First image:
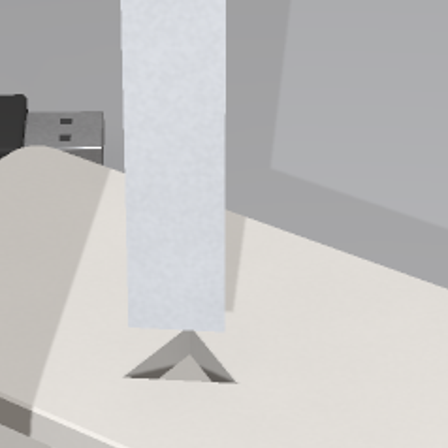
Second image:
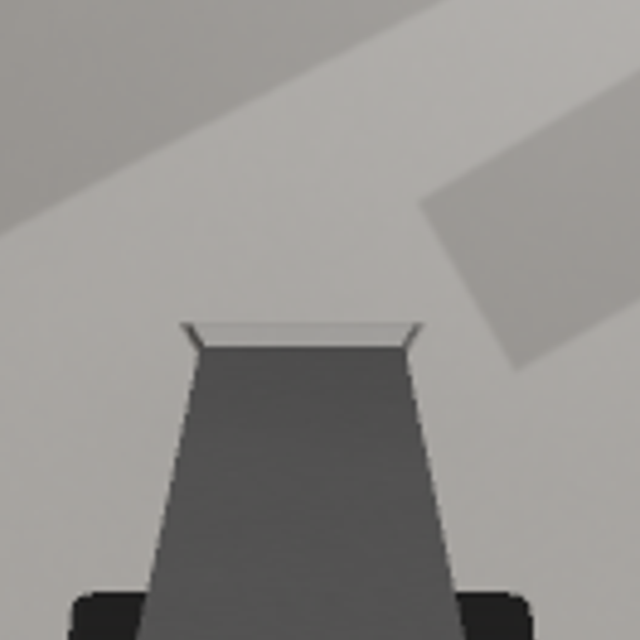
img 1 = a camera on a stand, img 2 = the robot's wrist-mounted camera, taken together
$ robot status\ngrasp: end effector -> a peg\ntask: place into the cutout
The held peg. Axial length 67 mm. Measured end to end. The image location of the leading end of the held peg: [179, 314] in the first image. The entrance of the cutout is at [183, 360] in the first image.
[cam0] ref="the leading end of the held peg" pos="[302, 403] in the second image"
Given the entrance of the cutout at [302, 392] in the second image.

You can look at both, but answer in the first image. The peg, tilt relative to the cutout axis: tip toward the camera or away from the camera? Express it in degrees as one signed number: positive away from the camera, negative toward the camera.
0
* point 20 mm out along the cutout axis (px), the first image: [181, 213]
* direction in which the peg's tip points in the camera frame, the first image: [0.03, 0.82, 0.57]
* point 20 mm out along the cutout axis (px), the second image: [302, 460]
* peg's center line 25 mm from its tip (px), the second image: [301, 498]
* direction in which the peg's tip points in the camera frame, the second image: [0.00, -0.17, 0.98]
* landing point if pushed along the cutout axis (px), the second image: [302, 384]
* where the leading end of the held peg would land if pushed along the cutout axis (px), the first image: [179, 359]
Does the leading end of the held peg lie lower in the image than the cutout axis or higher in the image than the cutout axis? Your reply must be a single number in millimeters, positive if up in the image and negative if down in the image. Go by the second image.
0.5
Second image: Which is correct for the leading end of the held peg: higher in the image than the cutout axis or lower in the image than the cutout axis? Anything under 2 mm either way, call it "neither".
neither
